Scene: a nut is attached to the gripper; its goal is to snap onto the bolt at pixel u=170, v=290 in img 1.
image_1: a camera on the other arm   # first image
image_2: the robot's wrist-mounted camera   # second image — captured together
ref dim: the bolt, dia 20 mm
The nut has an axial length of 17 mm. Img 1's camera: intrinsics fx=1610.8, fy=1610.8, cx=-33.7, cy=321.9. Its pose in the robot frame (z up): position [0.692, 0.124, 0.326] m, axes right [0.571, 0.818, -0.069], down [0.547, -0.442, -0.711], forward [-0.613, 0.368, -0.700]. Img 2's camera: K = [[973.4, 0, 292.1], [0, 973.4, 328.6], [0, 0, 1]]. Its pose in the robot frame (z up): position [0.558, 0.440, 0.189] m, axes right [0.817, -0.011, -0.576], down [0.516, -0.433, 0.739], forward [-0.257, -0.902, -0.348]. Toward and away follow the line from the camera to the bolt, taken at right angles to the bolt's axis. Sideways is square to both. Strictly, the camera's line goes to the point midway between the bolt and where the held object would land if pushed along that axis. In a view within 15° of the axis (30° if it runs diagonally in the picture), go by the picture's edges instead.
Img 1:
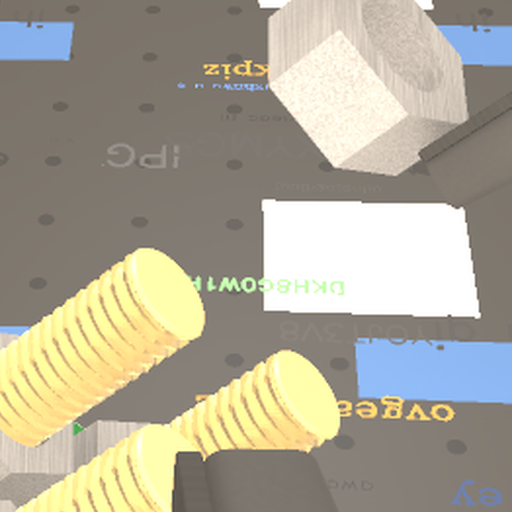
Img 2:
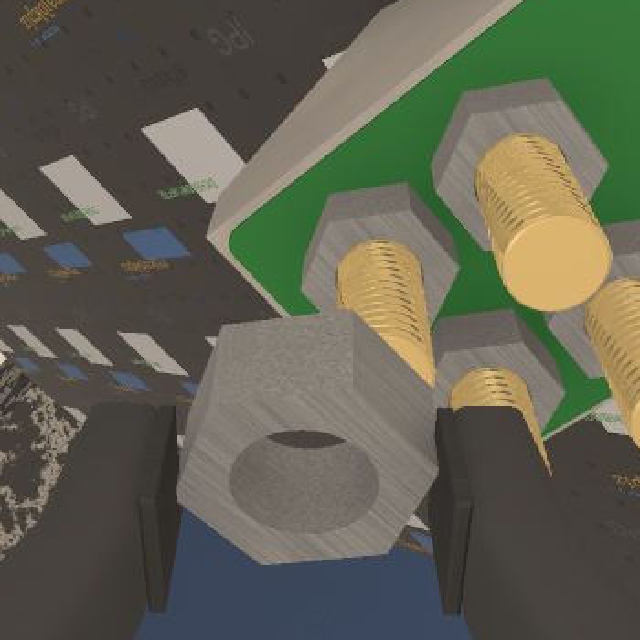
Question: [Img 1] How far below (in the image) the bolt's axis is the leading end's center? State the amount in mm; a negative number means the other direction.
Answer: -11.1
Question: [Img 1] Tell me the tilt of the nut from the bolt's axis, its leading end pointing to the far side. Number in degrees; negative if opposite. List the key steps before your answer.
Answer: If it were straight, the nut would be seen about 71° from end-on
It's seen about 63° from end-on
Its rear end leans 71 - 63 = 8° to the near side, so its leading end points to the far side
Answer: +8
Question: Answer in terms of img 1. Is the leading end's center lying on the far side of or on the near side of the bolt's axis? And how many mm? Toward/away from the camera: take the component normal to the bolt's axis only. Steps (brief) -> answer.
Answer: Img 1: leading end at (331, 97), bolt at (170, 290)
Img 2: leading end at (307, 400), bolt at (384, 379)
Let g be the gap along the axis, d the offset away from img 1's camera, and s the offset downward in img 1
s ≈ -11.1 mm
In img 1 it looks 44.0 mm out along the axis: 0.89 g + 0.46 d + 0.01 s = 44.0
In img 2 it looks 2.5 mm out along the axis: 0.55 g - 0.84 d - 0.02 s = 2.5
Solving: g = 38.1 mm, d = 22.2 mm
Answer: 22.2 mm to the far side
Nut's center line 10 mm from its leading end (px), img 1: (372, 66)
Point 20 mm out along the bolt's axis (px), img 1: (253, 231)
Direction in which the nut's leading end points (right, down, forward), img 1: [-0.59, 0.47, 0.66]
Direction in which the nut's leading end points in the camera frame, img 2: [0.04, -0.62, 0.79]
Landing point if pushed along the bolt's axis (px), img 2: (316, 282)
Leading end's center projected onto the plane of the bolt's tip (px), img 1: (177, 212)
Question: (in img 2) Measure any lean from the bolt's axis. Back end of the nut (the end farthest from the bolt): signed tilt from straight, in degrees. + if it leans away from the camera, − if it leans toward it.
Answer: 8°
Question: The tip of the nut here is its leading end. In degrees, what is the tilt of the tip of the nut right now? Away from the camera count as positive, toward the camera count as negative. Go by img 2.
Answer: -8°
